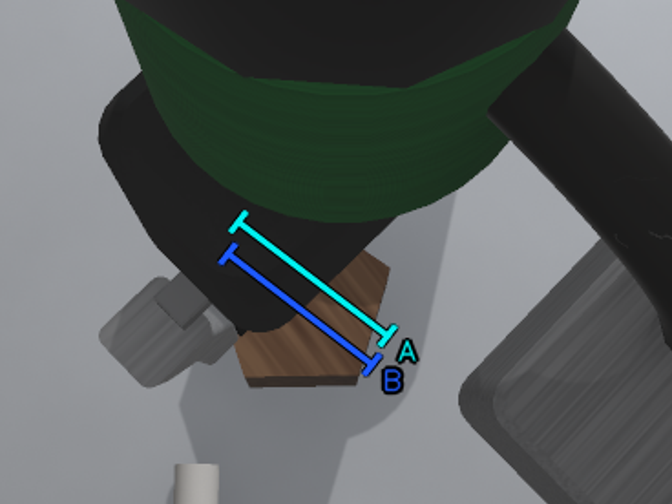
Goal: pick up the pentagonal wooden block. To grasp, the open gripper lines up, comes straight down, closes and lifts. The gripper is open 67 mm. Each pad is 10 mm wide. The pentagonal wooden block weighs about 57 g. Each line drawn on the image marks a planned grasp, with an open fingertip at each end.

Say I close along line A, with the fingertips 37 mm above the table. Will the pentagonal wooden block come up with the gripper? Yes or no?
No
